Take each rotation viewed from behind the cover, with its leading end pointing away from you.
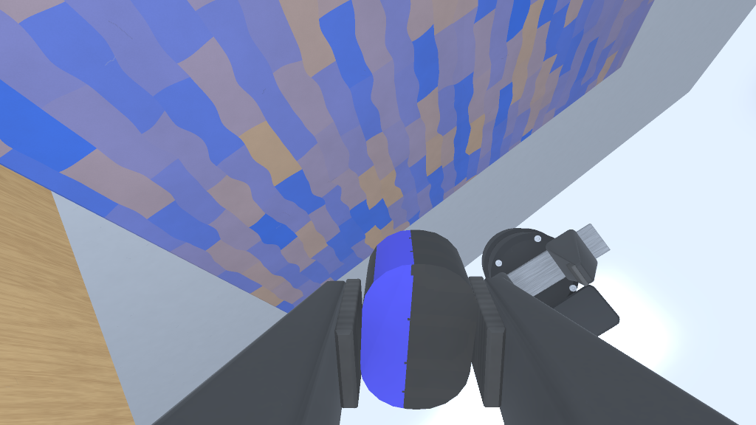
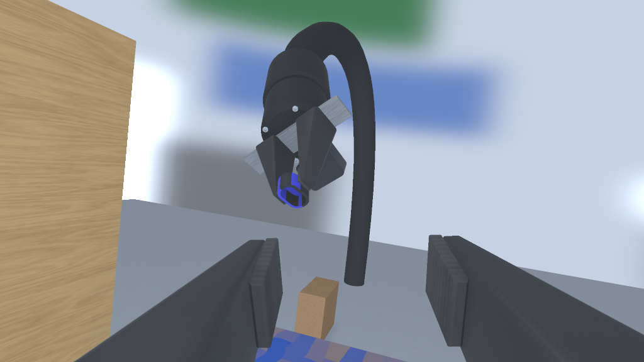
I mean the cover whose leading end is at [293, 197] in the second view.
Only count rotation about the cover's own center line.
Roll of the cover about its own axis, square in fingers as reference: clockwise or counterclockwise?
clockwise

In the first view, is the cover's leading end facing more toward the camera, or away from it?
away
